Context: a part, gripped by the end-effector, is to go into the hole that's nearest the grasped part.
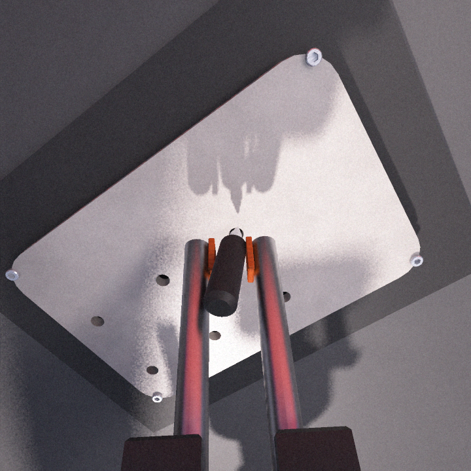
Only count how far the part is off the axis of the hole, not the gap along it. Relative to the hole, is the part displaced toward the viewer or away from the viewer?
Toward the viewer

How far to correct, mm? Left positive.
1.0 mm

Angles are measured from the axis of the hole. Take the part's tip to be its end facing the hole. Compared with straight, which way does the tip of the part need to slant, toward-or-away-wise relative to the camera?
Away from the camera

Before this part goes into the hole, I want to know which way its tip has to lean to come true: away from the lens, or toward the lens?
Away from the lens

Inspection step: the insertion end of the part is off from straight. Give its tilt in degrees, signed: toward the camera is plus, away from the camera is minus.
3.0°

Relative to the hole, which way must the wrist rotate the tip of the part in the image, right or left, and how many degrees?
Left, 8.8 degrees

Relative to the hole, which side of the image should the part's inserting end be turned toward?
Left
